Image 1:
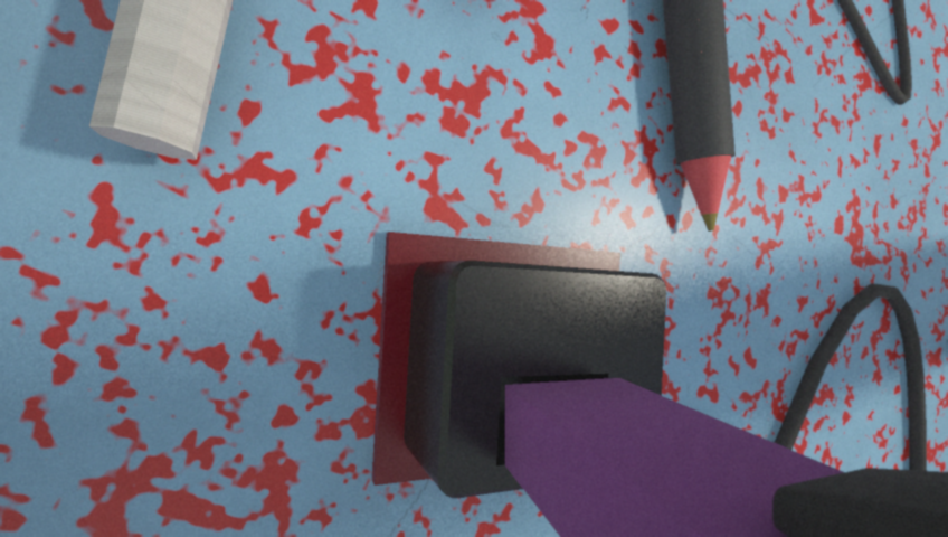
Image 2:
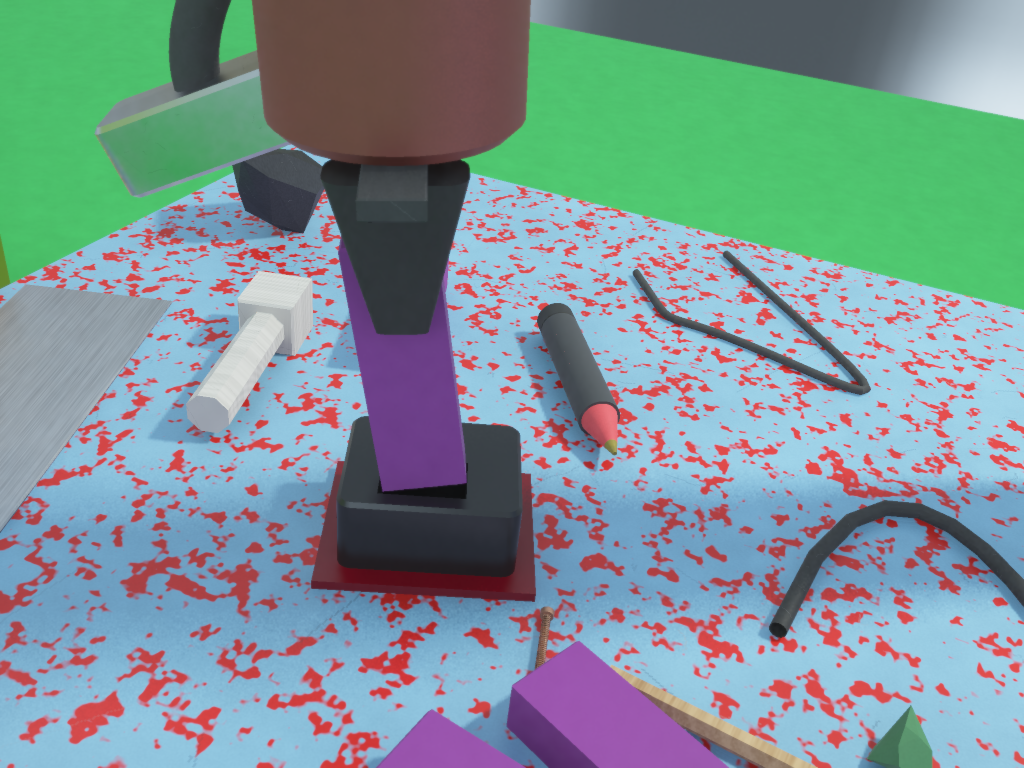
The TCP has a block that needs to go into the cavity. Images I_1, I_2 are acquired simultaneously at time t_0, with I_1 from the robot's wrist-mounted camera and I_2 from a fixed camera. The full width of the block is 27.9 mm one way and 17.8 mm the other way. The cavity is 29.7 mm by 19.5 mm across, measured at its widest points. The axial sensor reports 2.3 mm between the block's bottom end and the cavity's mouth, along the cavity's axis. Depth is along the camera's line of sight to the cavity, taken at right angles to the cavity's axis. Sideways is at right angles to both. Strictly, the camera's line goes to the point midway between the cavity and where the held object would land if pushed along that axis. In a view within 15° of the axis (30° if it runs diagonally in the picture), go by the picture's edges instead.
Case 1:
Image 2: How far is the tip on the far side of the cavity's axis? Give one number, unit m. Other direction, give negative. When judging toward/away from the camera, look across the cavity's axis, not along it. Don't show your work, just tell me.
+0.0001
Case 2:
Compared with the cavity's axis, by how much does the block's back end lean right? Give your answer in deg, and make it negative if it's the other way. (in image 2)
-9
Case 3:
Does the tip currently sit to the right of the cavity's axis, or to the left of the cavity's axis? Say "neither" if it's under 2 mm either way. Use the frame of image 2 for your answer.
neither
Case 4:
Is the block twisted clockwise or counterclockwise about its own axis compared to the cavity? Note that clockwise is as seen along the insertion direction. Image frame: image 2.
Counterclockwise
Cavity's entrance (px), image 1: (555, 417)
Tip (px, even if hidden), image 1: (562, 419)
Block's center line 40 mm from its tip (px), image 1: (676, 502)
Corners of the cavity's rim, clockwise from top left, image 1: (501, 376), (608, 373), (604, 453), (496, 466)
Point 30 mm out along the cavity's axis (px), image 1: (650, 465)
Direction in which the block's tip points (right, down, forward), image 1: [-0.25, 0.00, 0.97]
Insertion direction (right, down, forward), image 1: [-0.40, 0.00, 0.92]
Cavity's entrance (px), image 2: (423, 477)
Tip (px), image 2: (425, 472)
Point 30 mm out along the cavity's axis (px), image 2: (427, 405)
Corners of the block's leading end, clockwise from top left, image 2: (387, 461), (462, 454), (464, 483), (385, 491)
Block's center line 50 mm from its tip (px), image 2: (405, 347)
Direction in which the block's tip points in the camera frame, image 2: [0.07, 0.83, 0.56]
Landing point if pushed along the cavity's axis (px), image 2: (424, 477)
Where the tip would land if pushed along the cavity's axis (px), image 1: (556, 416)
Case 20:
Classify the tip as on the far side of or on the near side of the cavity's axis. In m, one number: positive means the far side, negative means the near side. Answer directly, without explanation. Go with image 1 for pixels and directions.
+0.0003
